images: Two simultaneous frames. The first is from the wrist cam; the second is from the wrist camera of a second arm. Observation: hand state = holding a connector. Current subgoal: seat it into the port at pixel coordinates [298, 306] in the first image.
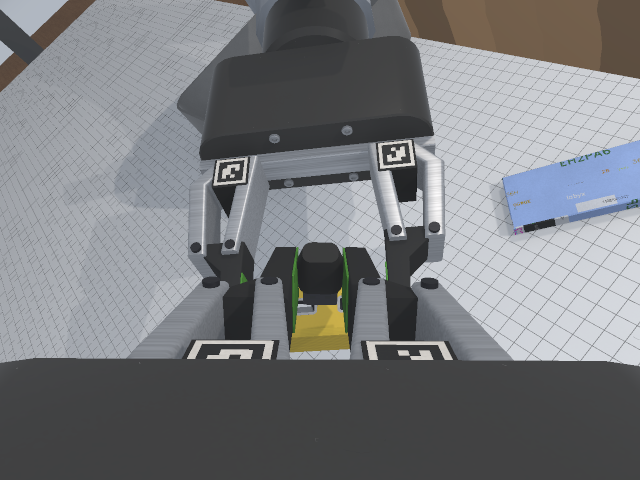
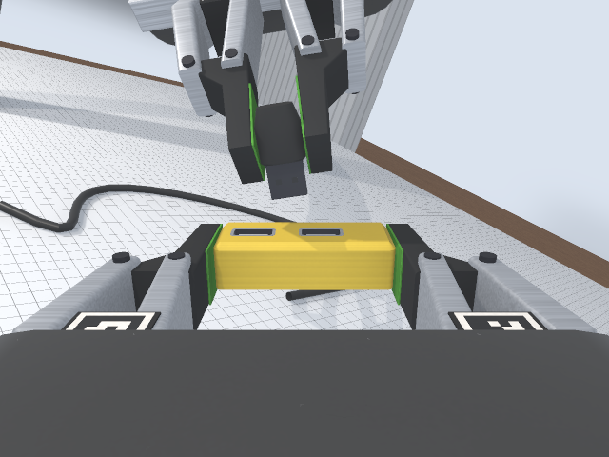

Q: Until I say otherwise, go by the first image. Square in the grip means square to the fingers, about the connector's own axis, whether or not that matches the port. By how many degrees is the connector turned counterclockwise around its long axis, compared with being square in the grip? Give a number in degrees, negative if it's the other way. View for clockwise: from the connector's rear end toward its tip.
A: 0
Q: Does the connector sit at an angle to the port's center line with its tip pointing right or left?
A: Left
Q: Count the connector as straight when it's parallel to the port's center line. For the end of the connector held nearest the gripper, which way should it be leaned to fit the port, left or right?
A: left
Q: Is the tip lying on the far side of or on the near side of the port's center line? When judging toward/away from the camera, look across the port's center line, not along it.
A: Near side
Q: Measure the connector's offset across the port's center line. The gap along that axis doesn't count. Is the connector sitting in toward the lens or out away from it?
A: in
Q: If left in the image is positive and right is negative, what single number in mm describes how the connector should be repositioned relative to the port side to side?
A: +8.6 mm
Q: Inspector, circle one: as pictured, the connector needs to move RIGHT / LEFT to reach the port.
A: Left
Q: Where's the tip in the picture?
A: x=320, y=299
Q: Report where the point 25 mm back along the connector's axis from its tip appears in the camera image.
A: x=320, y=260
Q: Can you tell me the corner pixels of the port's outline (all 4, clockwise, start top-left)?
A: x=282, y=301, x=314, y=299, x=314, y=311, x=281, y=314
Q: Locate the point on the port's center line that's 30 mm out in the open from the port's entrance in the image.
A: x=281, y=265
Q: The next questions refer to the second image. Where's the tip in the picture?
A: x=289, y=195
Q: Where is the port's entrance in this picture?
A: x=320, y=232
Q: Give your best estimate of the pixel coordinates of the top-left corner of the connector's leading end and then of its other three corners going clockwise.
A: x=272, y=196, x=307, y=190, x=307, y=194, x=271, y=200
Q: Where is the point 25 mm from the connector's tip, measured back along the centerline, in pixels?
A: x=276, y=119
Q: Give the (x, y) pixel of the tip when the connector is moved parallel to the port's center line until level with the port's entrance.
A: x=290, y=228
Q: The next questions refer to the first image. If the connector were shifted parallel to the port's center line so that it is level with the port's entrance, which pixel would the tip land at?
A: x=324, y=314
